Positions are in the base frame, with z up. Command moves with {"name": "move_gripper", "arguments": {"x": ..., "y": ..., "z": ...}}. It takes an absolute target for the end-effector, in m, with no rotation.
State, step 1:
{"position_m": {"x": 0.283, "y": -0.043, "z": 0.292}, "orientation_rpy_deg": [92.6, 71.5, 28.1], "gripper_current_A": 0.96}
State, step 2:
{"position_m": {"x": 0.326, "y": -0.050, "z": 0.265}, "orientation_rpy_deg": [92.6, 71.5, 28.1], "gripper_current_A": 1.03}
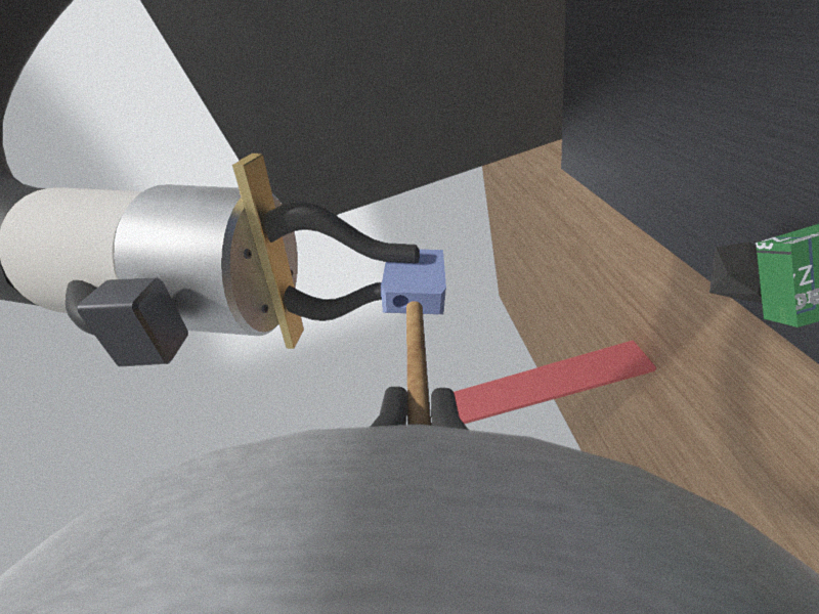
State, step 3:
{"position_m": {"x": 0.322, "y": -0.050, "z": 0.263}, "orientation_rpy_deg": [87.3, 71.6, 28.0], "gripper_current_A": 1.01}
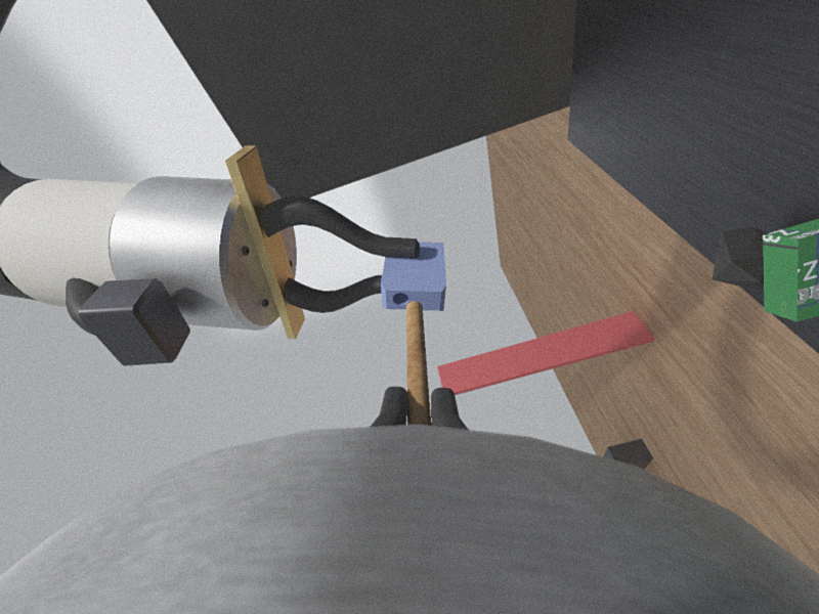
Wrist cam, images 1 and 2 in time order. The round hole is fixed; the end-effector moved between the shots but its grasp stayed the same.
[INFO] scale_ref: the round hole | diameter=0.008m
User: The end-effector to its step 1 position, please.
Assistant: {"name": "move_gripper", "arguments": {"x": 0.283, "y": -0.043, "z": 0.292}}
